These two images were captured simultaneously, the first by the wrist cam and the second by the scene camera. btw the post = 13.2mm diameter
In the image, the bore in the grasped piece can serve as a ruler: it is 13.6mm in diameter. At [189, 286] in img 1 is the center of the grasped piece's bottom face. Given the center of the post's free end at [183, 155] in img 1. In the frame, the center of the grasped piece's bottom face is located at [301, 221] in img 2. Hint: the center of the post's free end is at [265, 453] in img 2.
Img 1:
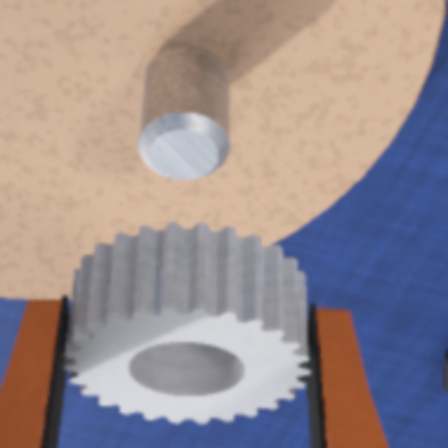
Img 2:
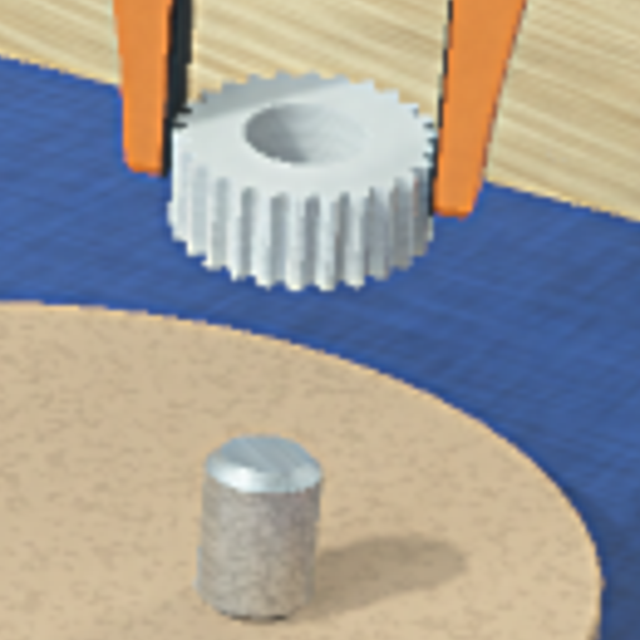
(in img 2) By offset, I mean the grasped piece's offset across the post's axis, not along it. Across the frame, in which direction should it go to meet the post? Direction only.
left

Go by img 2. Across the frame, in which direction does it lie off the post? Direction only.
right

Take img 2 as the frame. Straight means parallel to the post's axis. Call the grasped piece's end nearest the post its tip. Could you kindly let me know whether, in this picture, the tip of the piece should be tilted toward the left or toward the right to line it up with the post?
The tip should be tilted toward the left.

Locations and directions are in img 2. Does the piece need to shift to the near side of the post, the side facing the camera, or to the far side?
near

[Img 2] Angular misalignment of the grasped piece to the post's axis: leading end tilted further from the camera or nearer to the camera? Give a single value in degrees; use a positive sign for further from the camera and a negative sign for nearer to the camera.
10

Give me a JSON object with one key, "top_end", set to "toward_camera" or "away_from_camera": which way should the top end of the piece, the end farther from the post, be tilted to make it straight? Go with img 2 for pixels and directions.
{"top_end": "away_from_camera"}

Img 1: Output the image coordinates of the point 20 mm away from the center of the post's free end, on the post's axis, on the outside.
[179, 263]

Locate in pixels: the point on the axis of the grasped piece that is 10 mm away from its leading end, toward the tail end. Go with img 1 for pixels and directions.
[187, 363]

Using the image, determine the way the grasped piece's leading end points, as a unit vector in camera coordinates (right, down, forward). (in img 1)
[0.03, -0.73, 0.69]

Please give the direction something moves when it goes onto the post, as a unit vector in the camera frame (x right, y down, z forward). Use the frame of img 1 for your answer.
[0.02, -0.60, 0.80]

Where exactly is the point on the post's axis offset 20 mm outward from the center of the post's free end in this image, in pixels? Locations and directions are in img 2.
[279, 286]

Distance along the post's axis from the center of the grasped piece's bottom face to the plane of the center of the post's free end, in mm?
26.6 mm

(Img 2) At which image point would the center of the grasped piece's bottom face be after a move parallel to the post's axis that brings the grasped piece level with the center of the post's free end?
[282, 443]

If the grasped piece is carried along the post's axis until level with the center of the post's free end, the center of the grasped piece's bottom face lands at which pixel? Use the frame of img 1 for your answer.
[193, 138]
